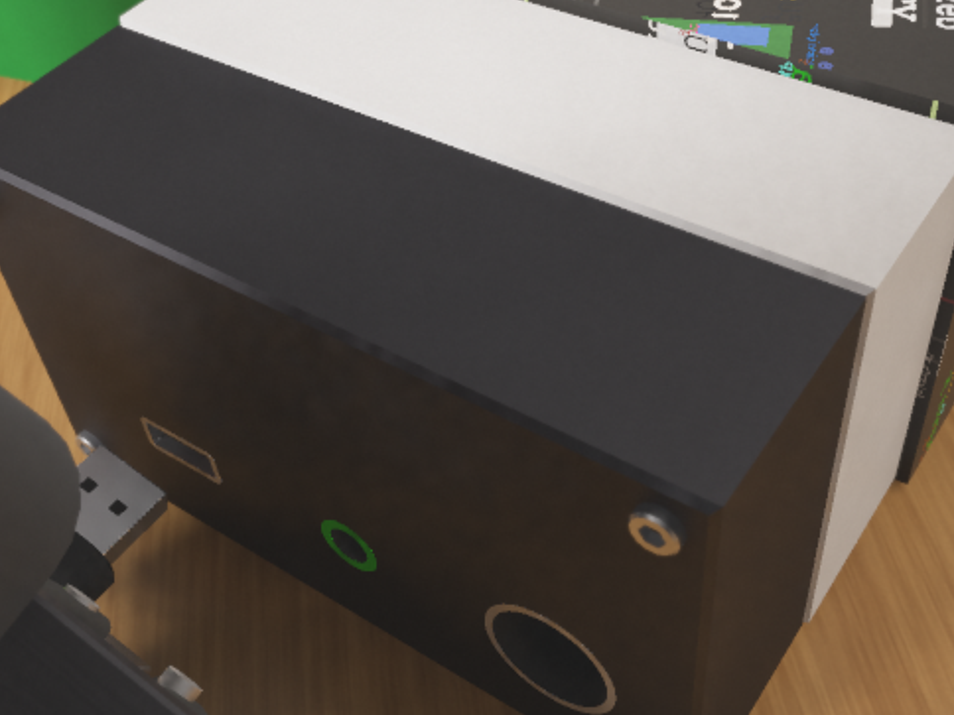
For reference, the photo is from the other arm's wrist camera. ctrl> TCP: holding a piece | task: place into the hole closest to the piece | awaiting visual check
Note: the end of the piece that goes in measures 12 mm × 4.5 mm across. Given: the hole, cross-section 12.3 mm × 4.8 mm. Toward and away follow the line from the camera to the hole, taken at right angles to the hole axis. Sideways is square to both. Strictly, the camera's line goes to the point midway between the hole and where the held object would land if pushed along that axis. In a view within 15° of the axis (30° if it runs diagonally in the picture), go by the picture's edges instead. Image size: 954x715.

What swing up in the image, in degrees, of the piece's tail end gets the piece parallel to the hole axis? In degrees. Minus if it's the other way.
0.0
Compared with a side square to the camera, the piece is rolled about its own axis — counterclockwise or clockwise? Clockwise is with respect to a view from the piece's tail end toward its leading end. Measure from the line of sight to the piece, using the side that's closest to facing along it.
counterclockwise
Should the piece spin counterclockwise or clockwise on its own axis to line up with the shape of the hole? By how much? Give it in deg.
counterclockwise, 14.7°
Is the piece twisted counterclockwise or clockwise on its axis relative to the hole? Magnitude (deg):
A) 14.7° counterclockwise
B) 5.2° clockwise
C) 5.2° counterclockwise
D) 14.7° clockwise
D
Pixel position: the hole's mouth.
[180, 450]
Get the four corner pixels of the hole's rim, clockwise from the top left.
[145, 421], [209, 457], [216, 479], [154, 443]
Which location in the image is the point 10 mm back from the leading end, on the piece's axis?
[81, 527]
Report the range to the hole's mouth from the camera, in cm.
18.2 cm
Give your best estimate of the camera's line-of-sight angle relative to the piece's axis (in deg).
71.8°
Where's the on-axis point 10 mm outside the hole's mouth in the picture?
[129, 499]
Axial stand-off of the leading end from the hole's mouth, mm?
7.5 mm
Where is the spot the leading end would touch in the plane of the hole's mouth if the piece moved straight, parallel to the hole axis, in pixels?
[173, 439]
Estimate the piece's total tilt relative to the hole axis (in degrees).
0.0°
